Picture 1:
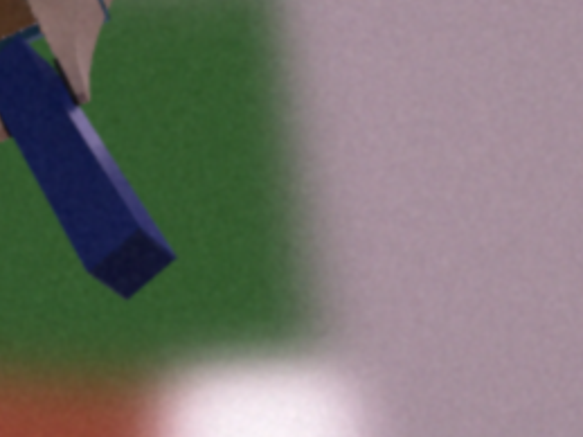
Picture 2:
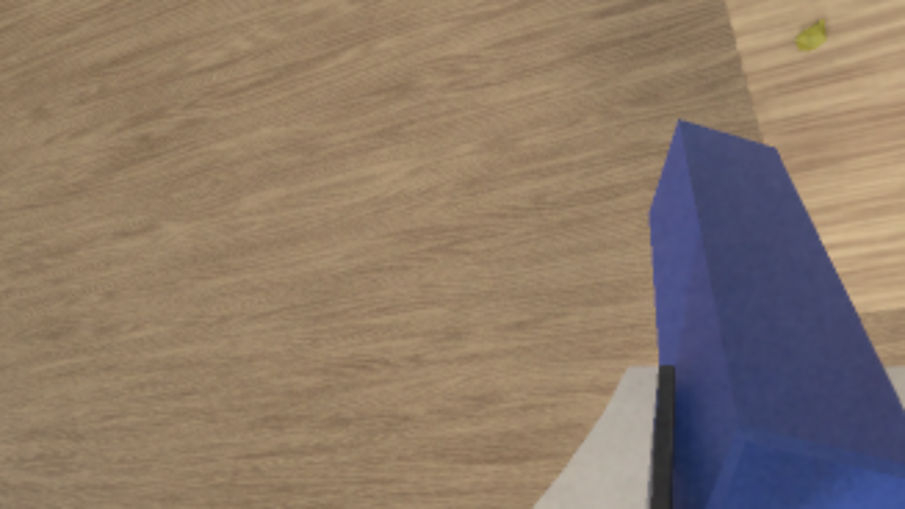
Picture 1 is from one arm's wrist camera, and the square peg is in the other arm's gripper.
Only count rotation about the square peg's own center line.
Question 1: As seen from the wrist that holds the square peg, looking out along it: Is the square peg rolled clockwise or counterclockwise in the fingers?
clockwise

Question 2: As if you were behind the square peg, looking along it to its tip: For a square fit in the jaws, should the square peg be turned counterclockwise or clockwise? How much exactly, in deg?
counterclockwise, 17.8°

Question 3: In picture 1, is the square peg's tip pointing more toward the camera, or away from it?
toward
